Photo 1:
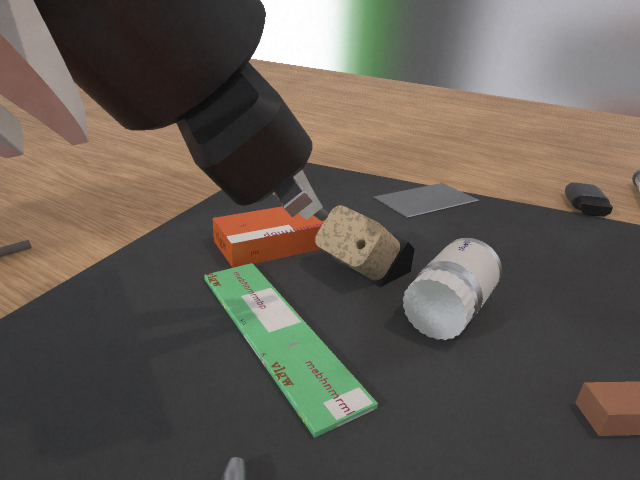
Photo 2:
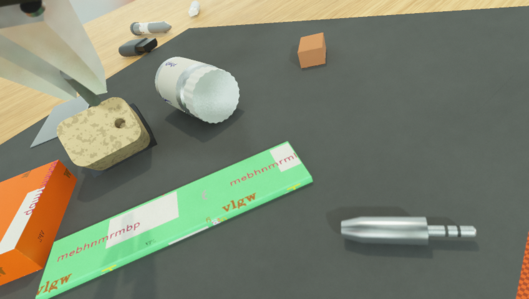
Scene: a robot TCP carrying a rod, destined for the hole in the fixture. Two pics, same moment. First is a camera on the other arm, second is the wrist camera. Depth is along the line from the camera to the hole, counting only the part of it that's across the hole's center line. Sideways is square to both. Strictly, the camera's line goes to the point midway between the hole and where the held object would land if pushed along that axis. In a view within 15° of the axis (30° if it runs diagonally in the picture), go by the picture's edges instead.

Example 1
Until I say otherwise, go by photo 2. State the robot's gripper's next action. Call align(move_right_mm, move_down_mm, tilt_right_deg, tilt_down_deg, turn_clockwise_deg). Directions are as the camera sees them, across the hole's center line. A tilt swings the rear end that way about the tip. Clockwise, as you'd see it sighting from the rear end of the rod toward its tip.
align(-1.3, 0.0, -5, 1, 0)
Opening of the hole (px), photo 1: [360, 243]
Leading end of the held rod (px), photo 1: [323, 215]
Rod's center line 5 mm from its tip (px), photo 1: [318, 212]
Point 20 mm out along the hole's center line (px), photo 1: [343, 230]
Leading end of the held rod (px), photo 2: [94, 100]
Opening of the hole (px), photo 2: [119, 123]
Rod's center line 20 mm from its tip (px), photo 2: [79, 83]
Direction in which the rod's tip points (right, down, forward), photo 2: [-0.24, 0.16, 0.96]
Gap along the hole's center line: 42.8 mm
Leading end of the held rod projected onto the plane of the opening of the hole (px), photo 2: [121, 123]
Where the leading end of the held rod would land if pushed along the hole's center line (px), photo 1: [361, 245]
